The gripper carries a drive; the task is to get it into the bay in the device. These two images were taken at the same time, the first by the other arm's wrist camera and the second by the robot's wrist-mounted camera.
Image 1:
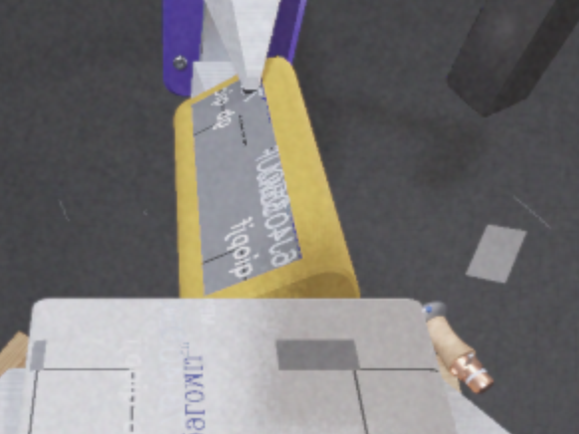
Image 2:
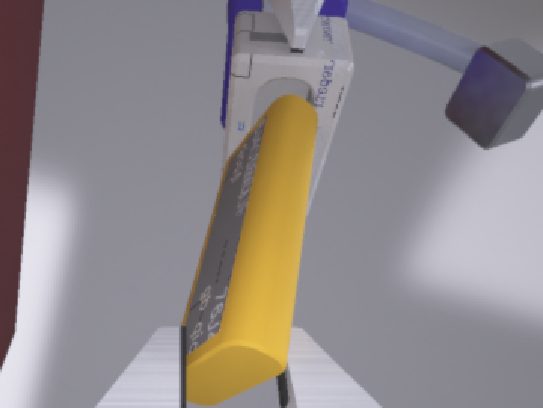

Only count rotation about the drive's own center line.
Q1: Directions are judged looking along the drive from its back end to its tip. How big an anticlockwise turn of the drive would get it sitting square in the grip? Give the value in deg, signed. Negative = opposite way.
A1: 28.5
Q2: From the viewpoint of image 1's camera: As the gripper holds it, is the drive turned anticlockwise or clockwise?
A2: Anticlockwise
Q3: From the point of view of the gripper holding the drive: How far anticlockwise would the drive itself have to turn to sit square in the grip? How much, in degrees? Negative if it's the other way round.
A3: 28.5
